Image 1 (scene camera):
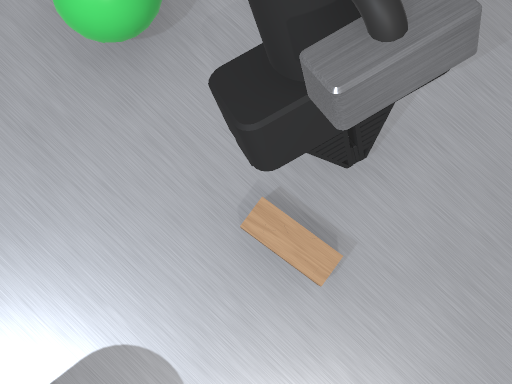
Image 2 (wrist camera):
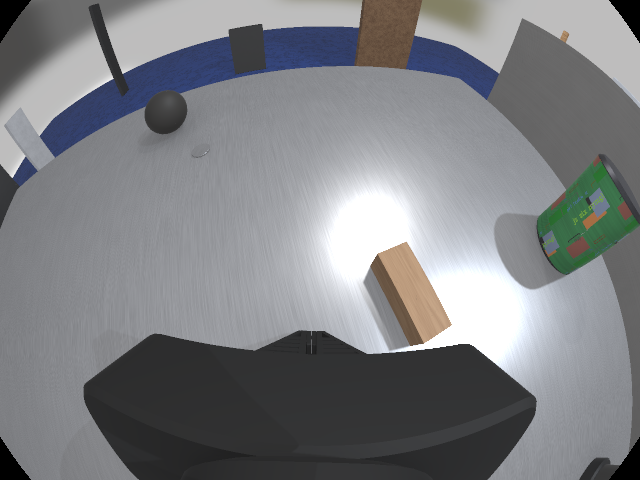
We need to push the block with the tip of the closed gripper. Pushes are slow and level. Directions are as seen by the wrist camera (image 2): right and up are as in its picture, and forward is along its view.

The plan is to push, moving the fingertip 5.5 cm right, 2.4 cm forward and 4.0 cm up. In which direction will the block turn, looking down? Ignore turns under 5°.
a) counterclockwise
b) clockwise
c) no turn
b

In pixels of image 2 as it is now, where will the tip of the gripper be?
(400, 259)

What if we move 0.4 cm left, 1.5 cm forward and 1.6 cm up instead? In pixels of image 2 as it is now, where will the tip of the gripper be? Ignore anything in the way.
(304, 302)
